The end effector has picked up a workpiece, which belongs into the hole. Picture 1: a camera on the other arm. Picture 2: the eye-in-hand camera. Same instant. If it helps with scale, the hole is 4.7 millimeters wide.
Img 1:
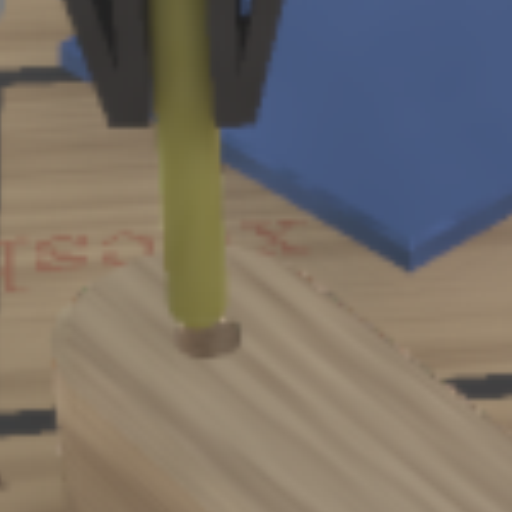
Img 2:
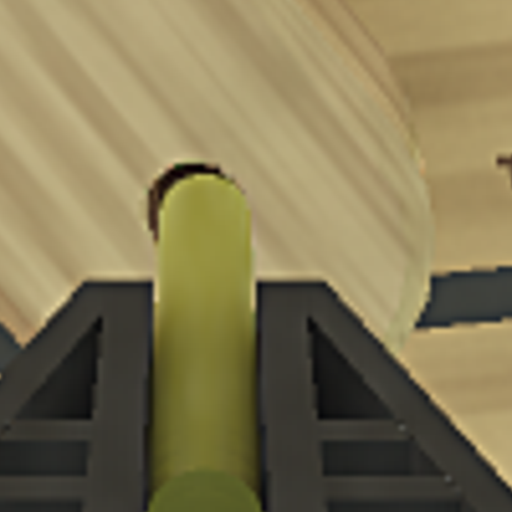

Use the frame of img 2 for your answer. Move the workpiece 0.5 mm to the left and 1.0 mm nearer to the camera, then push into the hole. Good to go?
No. That move goes the wrong way. Shift the workpiece 0.5 mm to the left and 1.0 mm further from the camera. Then push it straight in.
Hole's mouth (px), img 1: (208, 337)
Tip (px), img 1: (199, 323)
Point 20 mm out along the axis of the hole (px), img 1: (195, 104)
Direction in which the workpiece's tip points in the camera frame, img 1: [-0.01, 0.86, 0.52]
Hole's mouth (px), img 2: (193, 211)
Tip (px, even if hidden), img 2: (204, 205)
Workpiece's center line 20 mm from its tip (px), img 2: (204, 362)
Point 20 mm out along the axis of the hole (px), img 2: (192, 366)
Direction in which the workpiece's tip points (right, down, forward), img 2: [0.00, -0.34, 0.94]
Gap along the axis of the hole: 2.0 mm
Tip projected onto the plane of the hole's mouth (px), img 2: (204, 192)
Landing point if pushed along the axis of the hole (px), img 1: (200, 345)
